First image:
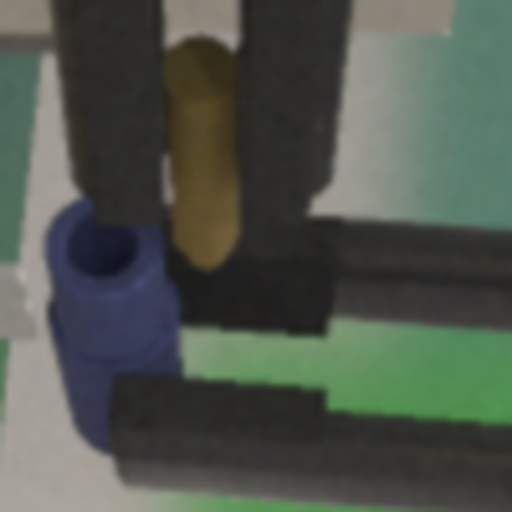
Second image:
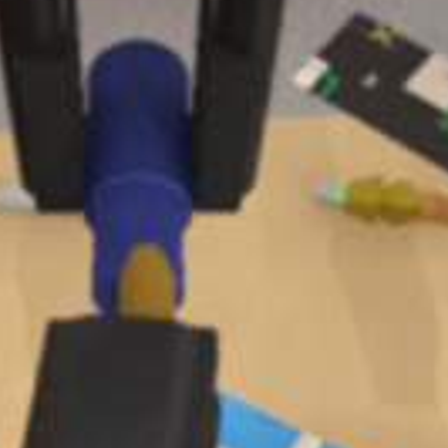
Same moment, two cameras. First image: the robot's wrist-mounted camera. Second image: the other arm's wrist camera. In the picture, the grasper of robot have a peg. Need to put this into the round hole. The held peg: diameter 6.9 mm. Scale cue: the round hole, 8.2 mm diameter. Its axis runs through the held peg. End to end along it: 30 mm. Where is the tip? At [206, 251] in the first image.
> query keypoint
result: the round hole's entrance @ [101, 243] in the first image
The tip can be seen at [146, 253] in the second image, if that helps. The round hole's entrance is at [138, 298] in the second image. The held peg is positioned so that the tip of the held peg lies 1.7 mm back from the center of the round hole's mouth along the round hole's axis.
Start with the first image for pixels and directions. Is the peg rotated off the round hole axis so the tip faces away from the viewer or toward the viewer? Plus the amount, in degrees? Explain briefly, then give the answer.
Tip at [206, 251]
20 mm back along its center line: [202, 135]
If it were straight, that would be at [202, 135]
The difference has a component of 0.1 px away from the viewer
At about 9.15 px/mm, that's 0.1 / 9.15 = 0.0 mm
Its back end leans asin(0.0 / 20) = 0° that way
Answer: 0°
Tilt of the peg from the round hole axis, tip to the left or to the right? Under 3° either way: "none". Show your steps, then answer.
Tip at [206, 251]
20 mm back along its center line: [202, 135]
If it were straight, that would be at [202, 135]
The difference has a component of 0.5 px to the left
At about 10.44 px/mm, that's 0.5 / 10.44 = 0.0 mm
Its back end leans asin(0.0 / 20) = 0° that way
Answer: none
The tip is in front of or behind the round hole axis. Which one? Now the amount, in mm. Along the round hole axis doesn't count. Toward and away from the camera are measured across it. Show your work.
The first image: tip at [206, 251], round hole at [101, 243]
The second image: tip at [146, 253], round hole at [138, 298]
Let g be the gap along the axis, d the offset away from the first image's camera, and s the offset to the right in the first image
s ≈ 11.5 mm
In the first image it looks -2.5 mm out along the axis: 0.54 g + 0.84 d - 0.05 s = -2.5
In the second image it looks -5.6 mm out along the axis: 0.81 g + 0.11 d - 0.57 s = -5.6
Solving: g = 1.6 mm, d = -3.3 mm
Answer: 3.3 mm in front
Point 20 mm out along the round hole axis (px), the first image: [82, 128]
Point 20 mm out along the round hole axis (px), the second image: [138, 424]
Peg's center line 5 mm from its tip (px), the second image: [147, 286]
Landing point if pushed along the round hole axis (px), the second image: [146, 242]
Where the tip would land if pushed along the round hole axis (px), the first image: [207, 260]
